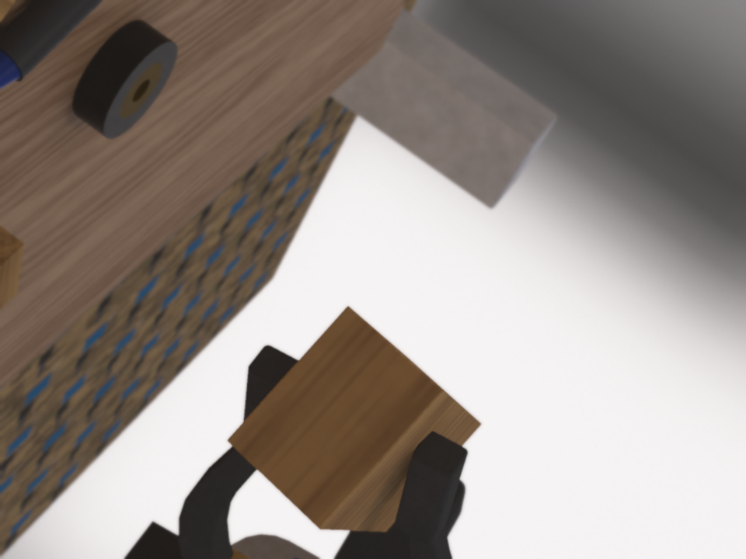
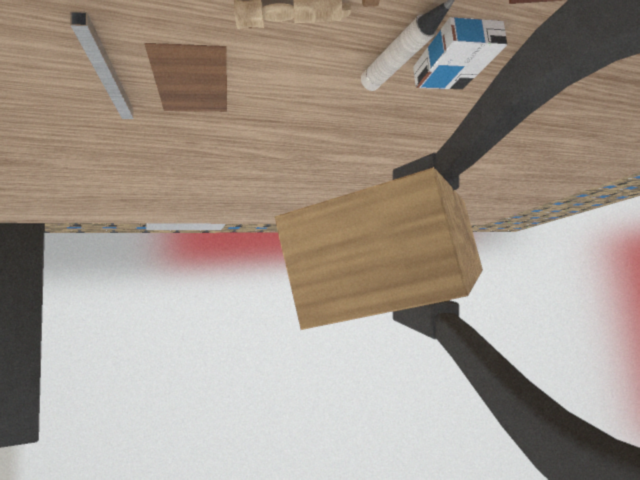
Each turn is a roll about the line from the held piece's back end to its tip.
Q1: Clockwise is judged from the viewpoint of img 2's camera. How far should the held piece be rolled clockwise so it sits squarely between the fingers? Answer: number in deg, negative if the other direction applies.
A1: 14
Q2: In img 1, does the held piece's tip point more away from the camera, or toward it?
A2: toward
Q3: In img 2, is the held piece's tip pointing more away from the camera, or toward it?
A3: away
